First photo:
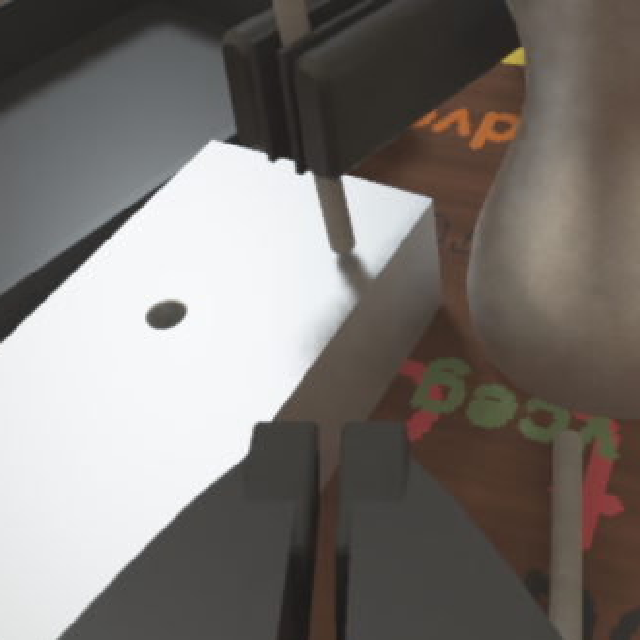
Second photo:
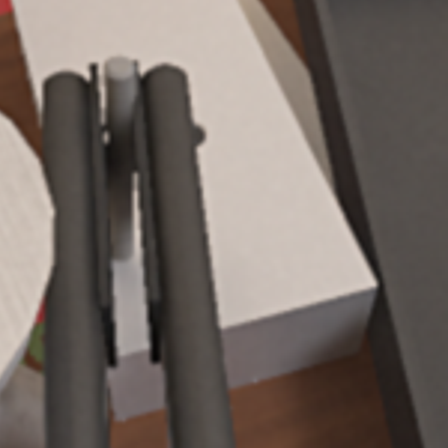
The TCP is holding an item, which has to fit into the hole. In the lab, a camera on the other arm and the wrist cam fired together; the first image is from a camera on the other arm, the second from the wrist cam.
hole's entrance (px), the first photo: [166, 313]
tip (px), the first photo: [343, 248]
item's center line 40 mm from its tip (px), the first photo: [294, 28]
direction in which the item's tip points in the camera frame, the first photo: [0.15, 0.84, 0.53]
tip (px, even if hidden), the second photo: [121, 252]
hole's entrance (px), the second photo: [190, 134]
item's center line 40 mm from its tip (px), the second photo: [119, 96]
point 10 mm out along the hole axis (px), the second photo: [190, 99]
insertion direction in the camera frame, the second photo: [0.04, 0.66, 0.75]
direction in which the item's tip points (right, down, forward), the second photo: [-0.01, 0.67, 0.75]
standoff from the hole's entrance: 1.3 mm
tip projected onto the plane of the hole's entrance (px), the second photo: [122, 256]
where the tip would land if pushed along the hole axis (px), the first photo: [344, 254]

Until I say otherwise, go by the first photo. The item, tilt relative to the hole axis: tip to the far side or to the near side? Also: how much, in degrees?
near side, 2.5 degrees

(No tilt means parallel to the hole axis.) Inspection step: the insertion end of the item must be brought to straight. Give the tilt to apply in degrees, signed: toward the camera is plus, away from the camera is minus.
-2.5°

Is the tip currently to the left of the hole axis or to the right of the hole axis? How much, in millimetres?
right, 28.7 mm

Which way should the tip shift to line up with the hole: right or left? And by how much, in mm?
left, 28.7 mm

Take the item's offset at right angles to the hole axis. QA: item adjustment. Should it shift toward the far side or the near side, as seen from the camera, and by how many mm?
Near side, 3.1 mm

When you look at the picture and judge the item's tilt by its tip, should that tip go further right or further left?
The tip should go further left.

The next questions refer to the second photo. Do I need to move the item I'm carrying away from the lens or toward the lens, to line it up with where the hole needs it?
I need to move it away from the lens.

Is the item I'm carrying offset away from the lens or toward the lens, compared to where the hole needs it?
It's offset toward the lens.
